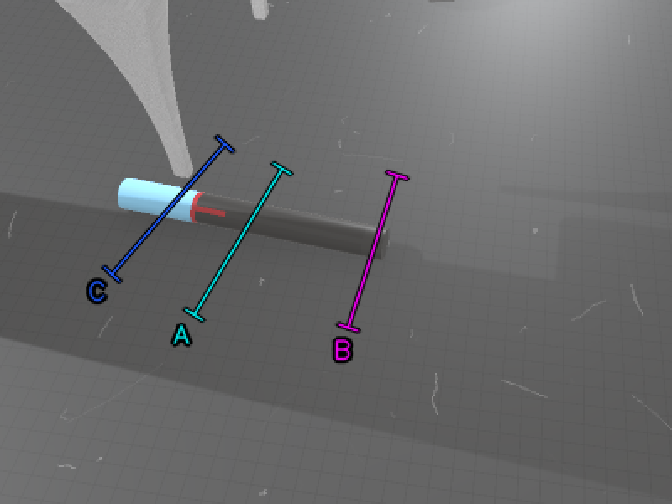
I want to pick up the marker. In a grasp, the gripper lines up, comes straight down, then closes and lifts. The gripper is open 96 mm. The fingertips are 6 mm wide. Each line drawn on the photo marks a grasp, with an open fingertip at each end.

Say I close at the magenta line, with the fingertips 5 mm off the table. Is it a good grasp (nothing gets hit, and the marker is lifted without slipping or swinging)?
Yes
